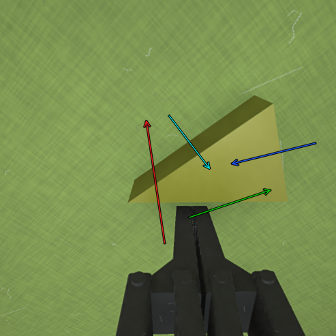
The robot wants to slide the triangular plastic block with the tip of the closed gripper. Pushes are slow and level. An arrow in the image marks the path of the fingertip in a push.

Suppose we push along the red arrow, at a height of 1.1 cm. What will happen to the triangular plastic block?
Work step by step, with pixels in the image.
The push goes from (164, 243) to (146, 121).
In the image, it goes mostly up.
The center of mass is at (222, 162).
The push's line passes left of the center of mass.
Pushing up, left of the center of mass, turns it clockwise.
Answer: It slides, and turns clockwise by about 55° (seen from above).
